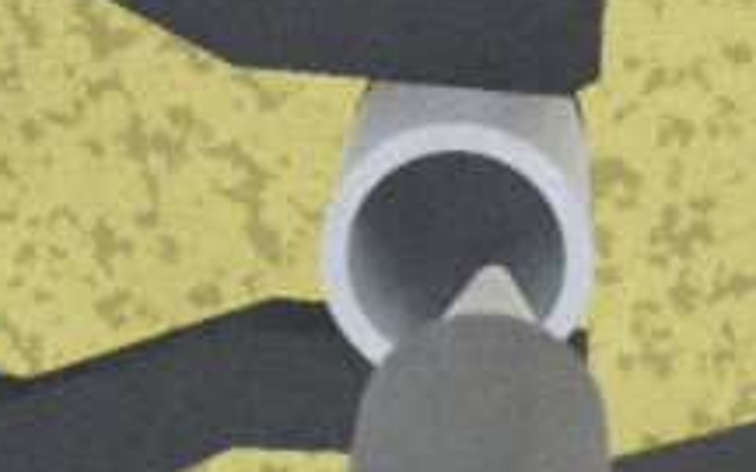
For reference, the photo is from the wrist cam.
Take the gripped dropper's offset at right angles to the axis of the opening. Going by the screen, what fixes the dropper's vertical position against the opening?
Bring it lower
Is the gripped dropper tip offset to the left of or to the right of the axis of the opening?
right
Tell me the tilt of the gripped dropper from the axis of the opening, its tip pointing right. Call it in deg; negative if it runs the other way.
0
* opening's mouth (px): [456, 259]
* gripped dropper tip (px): [493, 281]
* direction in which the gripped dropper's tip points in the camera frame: [-0.01, -0.38, 0.92]
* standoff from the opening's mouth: 17 mm
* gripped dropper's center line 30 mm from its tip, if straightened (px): [484, 419]
